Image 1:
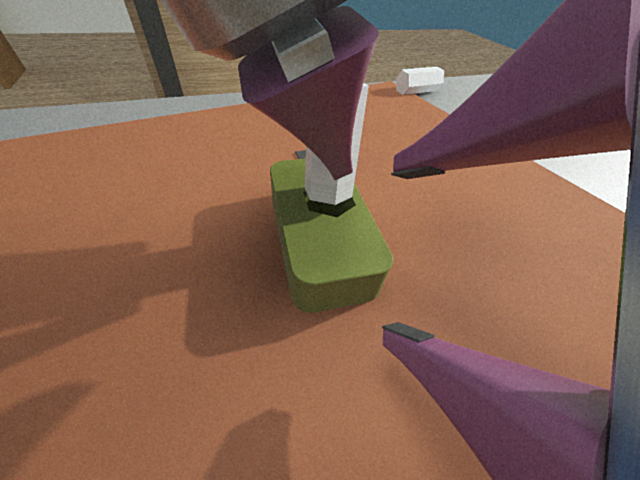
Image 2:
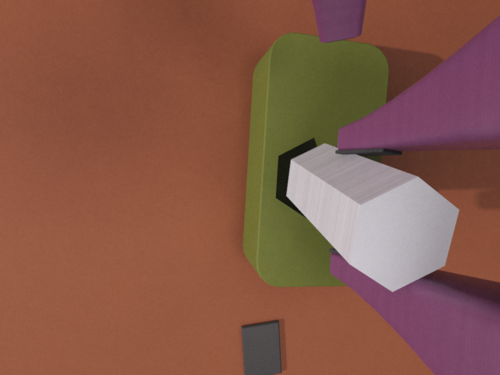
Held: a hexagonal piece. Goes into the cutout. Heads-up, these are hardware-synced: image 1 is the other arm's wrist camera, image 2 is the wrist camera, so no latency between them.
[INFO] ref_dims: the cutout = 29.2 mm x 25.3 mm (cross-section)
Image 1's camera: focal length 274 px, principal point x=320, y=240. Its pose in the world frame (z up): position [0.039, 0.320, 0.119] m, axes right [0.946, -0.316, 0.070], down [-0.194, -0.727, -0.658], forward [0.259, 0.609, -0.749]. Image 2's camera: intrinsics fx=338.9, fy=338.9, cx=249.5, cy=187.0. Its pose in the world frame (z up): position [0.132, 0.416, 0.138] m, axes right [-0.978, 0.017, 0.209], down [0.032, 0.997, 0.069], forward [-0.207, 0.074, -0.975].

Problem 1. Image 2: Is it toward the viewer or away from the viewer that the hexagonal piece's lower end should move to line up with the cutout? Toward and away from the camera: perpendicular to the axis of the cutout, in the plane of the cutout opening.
toward

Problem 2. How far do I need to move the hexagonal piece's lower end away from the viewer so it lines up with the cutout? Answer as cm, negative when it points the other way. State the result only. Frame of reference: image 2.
-0.11

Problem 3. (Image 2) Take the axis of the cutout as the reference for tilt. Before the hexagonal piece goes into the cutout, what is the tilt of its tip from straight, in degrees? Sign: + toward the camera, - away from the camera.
-2°

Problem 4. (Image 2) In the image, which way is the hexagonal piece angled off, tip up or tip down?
Tip up

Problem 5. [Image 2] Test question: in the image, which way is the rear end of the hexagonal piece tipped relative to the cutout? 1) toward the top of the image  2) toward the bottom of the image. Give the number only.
2
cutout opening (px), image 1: x=329, y=198
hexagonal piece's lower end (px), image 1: x=328, y=192
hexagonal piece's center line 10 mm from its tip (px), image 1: x=329, y=174
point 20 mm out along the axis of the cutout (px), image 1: x=333, y=166
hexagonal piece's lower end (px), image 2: x=319, y=179
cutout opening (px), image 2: x=311, y=178
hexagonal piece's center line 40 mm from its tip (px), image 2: x=380, y=220
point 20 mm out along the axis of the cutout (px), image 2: x=337, y=181
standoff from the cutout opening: 0.44 cm
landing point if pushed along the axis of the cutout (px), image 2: x=314, y=179
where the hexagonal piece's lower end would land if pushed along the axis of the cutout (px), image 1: x=327, y=198
